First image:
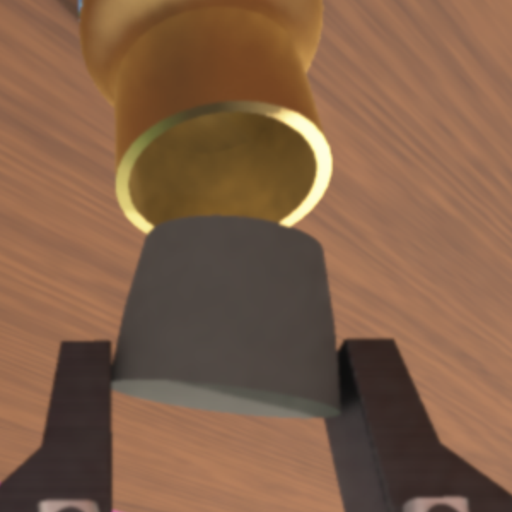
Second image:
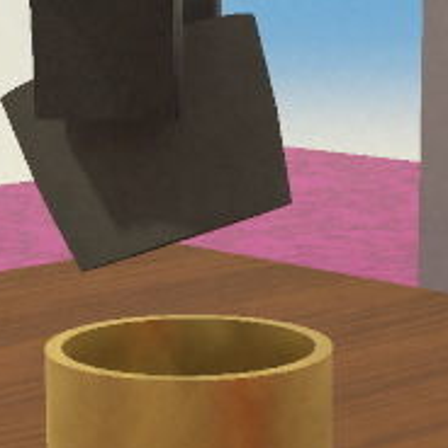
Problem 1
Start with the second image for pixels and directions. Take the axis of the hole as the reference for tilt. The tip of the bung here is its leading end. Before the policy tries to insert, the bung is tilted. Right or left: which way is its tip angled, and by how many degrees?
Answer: Right, 18 degrees
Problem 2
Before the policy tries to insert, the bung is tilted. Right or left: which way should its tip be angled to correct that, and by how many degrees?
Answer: Left, 18 degrees
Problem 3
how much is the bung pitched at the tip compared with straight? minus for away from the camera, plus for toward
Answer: +11°
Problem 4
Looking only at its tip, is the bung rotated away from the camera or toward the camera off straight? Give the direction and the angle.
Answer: Toward the camera, 11°
